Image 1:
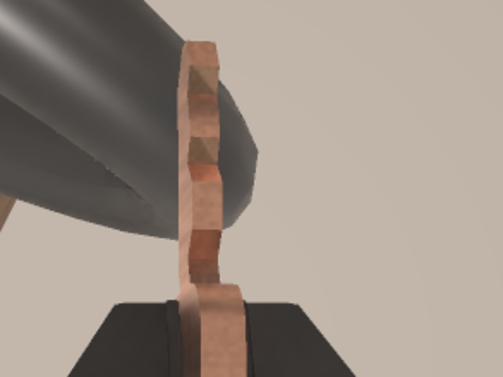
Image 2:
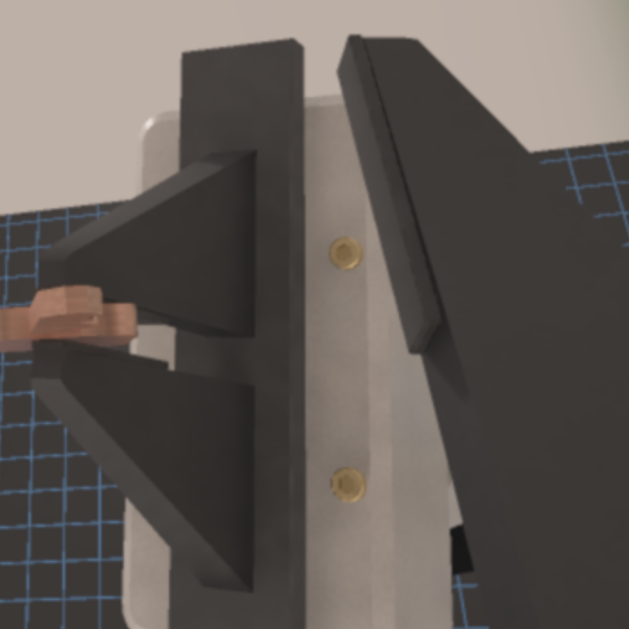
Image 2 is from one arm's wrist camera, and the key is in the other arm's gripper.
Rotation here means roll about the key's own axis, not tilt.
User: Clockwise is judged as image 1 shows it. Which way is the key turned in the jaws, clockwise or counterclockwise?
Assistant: Clockwise

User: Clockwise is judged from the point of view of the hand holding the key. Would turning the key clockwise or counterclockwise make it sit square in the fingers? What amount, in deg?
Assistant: Counterclockwise, 6°

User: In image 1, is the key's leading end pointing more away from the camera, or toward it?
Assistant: Away

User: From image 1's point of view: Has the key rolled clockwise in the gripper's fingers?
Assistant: Yes

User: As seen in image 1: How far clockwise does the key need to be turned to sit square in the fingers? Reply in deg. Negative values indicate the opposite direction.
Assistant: -6
